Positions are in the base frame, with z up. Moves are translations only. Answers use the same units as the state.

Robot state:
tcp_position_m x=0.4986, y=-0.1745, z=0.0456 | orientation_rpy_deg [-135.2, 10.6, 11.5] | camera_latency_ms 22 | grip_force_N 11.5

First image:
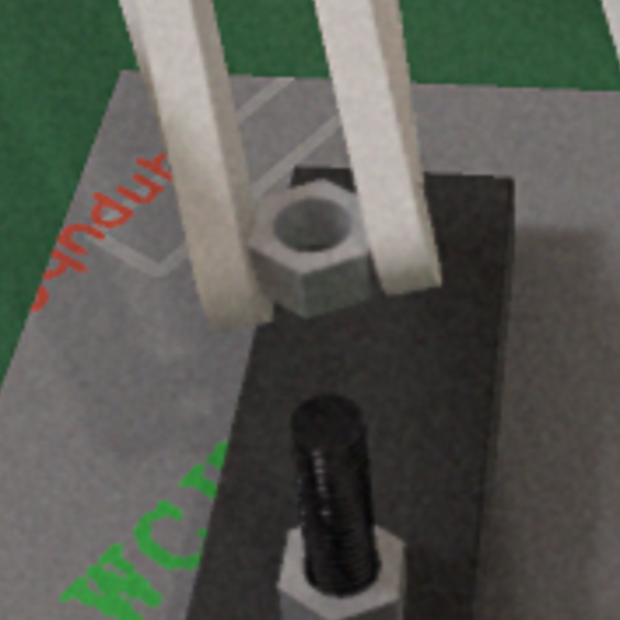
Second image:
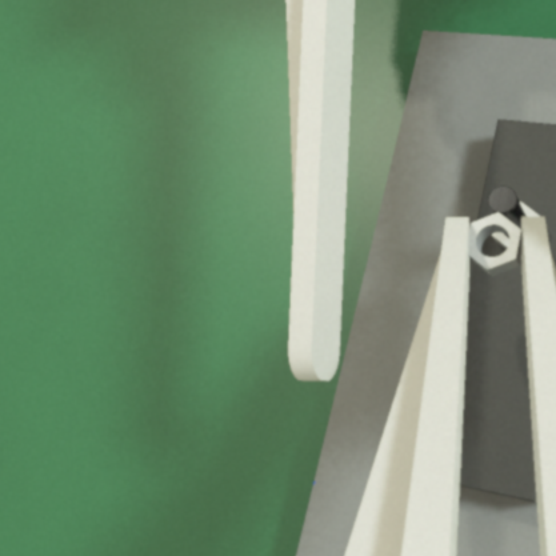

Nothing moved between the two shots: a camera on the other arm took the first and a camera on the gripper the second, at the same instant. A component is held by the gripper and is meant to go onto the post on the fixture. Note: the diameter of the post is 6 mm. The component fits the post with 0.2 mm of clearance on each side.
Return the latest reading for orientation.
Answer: [-135.2, 10.6, 11.5]

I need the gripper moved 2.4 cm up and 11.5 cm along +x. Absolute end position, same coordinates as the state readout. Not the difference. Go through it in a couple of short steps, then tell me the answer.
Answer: Now at x=0.4986, y=-0.1745, z=0.0456
Move by x=0.1150, y=0.0000, z=0.0240
x: 0.4986 + 0.1150 = 0.6136
y: -0.1745 + 0.0000 = -0.1745
z: 0.0456 + 0.0240 = 0.0696
Final answer: x=0.6136, y=-0.1745, z=0.0696
